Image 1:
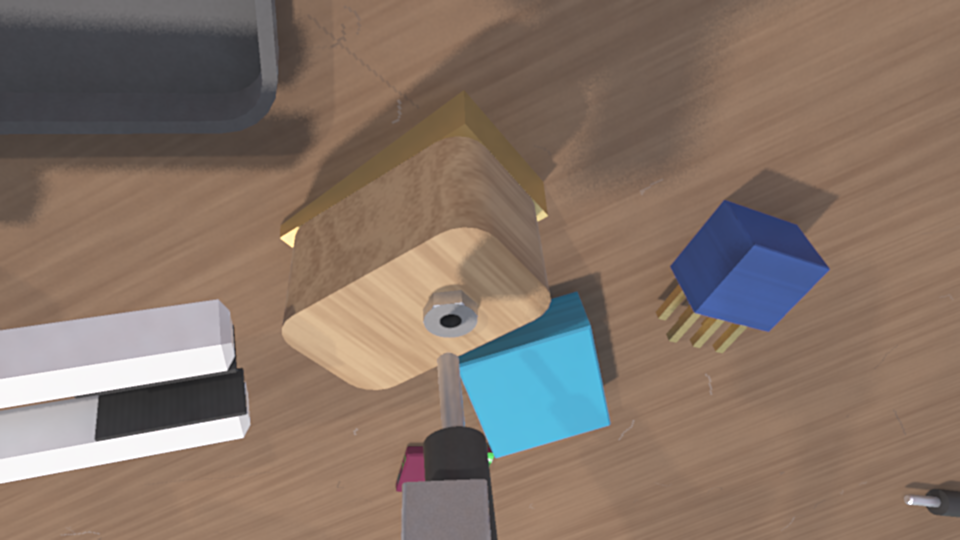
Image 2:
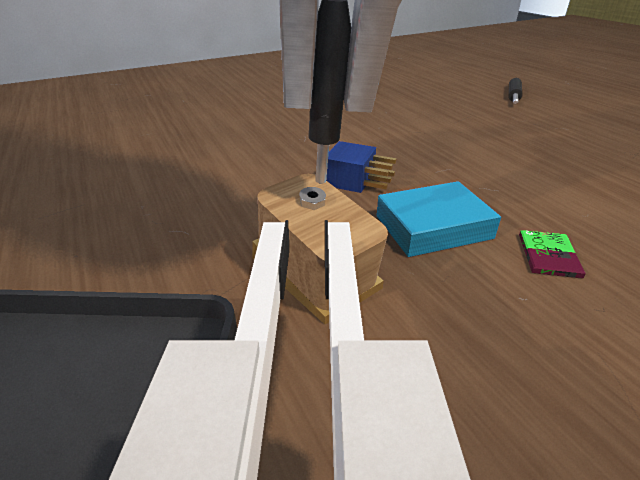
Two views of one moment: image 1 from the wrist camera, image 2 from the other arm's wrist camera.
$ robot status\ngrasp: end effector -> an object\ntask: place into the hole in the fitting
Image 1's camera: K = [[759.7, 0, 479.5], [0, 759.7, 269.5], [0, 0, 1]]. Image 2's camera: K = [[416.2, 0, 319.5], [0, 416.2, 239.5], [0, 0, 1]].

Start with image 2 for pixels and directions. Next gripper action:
Shift the object 3 mm to the left and 1 mm away from the viewer. Then guide it straight in.
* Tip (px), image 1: [447, 357]
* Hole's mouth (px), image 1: [450, 321]
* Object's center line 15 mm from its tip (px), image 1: [453, 427]
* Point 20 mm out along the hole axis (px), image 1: [455, 412]
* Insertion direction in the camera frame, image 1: [-0.07, -0.74, 0.67]
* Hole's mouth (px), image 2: [312, 194]
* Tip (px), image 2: [320, 181]
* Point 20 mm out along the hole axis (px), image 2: [316, 148]
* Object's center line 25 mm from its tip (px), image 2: [325, 117]
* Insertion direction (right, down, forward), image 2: [-0.08, 0.73, 0.67]
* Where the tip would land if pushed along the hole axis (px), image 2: [319, 196]
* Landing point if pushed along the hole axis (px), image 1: [446, 329]
